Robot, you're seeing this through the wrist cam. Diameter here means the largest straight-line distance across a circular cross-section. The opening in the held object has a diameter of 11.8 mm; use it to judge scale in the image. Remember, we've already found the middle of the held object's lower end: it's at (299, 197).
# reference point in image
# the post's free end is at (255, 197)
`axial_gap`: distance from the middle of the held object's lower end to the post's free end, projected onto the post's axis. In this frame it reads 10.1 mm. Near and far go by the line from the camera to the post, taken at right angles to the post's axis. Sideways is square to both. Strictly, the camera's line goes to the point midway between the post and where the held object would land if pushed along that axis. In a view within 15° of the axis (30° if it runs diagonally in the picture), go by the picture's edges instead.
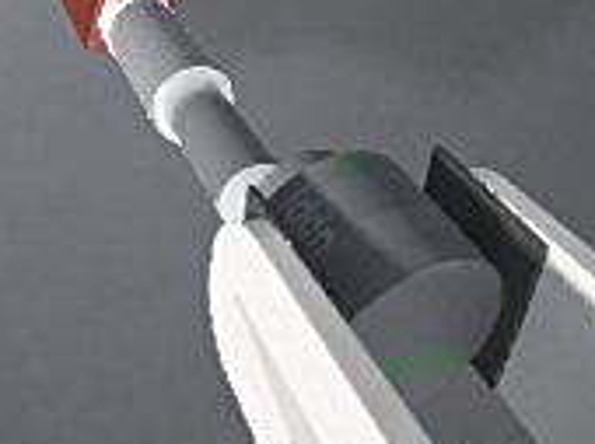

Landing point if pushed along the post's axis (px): (273, 162)
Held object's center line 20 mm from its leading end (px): (366, 288)
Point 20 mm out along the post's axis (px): (305, 274)

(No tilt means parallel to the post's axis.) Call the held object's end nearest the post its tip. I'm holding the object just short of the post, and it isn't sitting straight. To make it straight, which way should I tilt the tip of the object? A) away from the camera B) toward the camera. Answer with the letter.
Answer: A

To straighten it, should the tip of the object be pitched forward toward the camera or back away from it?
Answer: The tip should be pitched back away from the camera.

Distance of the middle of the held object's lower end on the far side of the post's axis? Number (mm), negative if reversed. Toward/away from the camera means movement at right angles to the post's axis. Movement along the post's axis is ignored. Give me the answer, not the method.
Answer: -3.3

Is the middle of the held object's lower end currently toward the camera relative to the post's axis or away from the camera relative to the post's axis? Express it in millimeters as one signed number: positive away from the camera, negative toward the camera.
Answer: -3.3
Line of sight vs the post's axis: 40°

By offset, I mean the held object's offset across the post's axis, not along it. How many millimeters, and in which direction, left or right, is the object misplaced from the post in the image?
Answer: 5.3 mm, right
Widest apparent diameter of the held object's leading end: 117 px
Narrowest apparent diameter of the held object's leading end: 77 px
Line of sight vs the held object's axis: 47°
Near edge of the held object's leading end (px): (277, 164)
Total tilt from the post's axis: 5°
